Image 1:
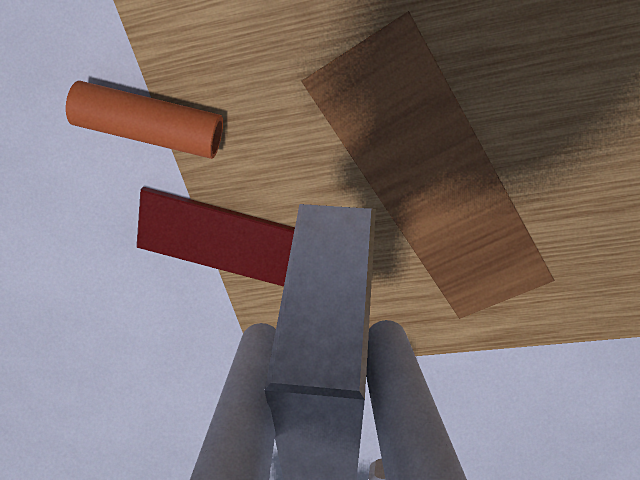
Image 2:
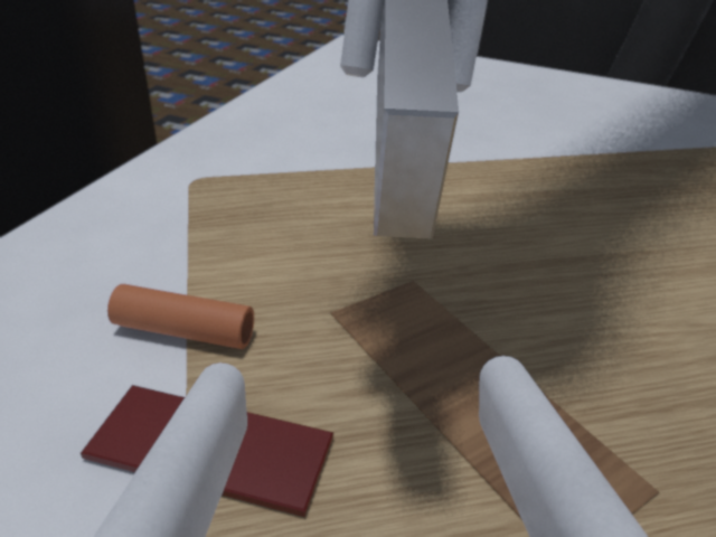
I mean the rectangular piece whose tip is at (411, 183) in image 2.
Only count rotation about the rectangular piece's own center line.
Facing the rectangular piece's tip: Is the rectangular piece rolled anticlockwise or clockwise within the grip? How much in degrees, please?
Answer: Anticlockwise, 7 degrees
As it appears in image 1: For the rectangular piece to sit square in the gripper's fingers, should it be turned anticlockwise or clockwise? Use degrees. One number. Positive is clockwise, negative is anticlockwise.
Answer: -7
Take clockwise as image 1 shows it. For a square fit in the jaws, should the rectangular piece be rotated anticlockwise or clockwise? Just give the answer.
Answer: Anticlockwise
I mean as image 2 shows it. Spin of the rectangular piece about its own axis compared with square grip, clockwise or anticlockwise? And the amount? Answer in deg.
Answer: Anticlockwise, 7 degrees
